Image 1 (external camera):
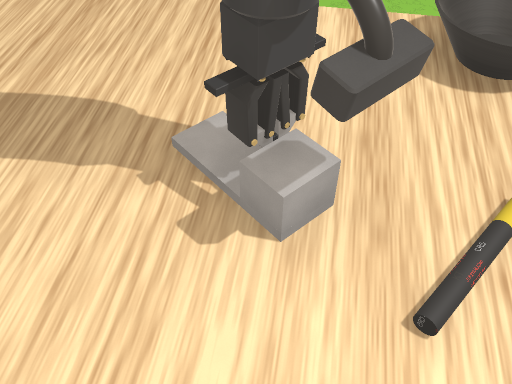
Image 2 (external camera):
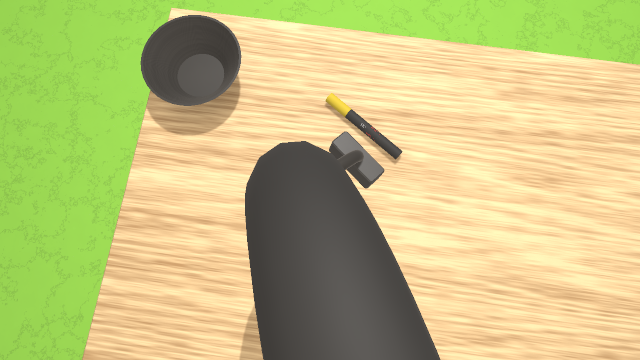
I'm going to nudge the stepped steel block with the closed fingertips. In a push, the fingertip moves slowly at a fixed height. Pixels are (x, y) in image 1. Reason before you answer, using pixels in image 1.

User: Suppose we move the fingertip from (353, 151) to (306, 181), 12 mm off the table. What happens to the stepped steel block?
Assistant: Center of mass: (270, 174)
Looking along the push, its line passes 19 mm left of the center of mass.
Pushing on the left turns it clockwise.
Answer: It slides, and turns clockwise by about 20° (seen from above).
